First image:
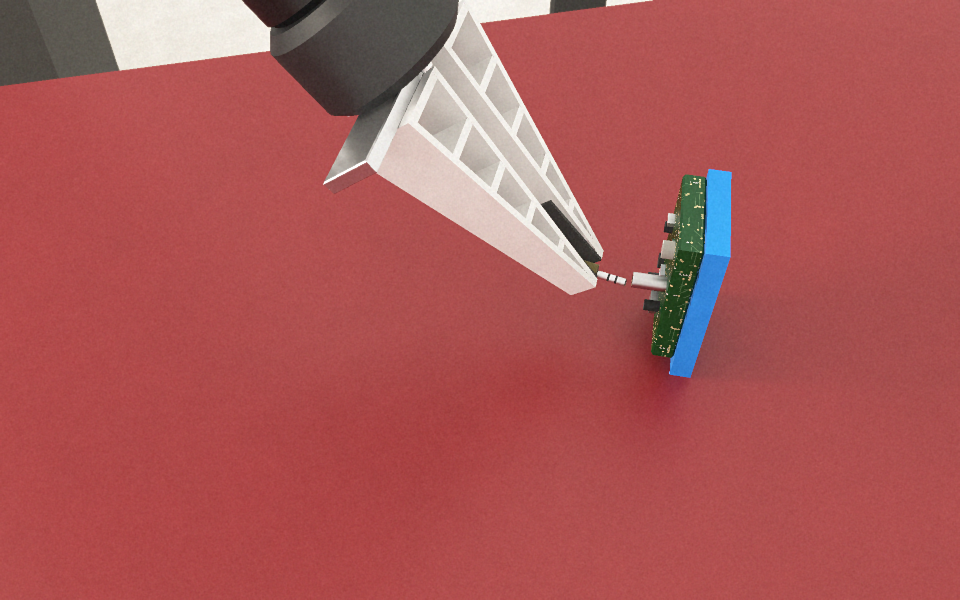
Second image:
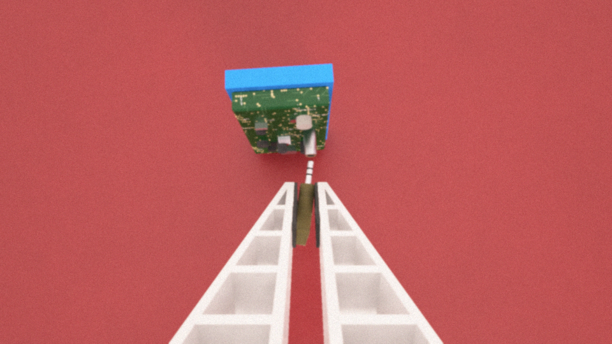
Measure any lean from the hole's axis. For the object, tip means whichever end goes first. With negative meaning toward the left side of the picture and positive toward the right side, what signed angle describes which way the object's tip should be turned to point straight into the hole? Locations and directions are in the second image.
-11°

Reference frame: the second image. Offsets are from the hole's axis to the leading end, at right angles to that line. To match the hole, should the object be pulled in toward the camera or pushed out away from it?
Pulled in

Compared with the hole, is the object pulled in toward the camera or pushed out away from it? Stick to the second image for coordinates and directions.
Pushed out

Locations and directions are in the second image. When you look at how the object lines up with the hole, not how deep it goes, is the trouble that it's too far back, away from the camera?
Yes
